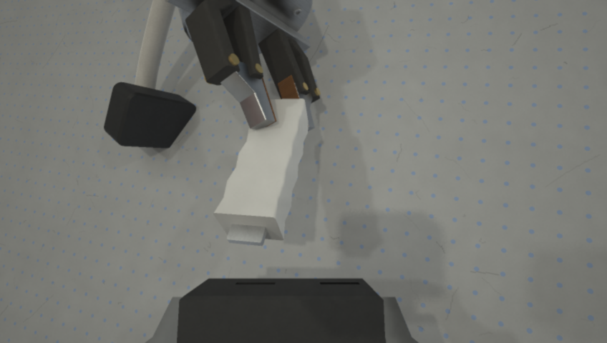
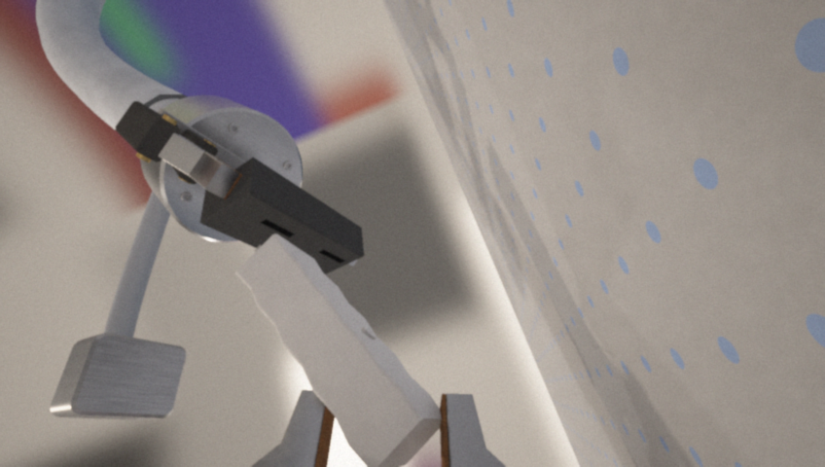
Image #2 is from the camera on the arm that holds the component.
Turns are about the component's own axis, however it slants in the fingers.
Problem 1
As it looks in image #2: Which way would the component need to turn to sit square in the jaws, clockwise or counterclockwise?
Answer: clockwise

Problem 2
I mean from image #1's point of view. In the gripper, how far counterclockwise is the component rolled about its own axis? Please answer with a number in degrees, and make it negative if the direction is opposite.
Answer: -26.0

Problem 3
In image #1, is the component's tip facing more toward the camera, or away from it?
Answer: toward

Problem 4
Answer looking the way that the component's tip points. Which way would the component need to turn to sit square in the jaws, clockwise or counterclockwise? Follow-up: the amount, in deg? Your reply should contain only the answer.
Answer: clockwise, 26.0°

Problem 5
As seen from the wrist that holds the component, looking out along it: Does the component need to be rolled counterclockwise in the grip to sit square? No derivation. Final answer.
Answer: no
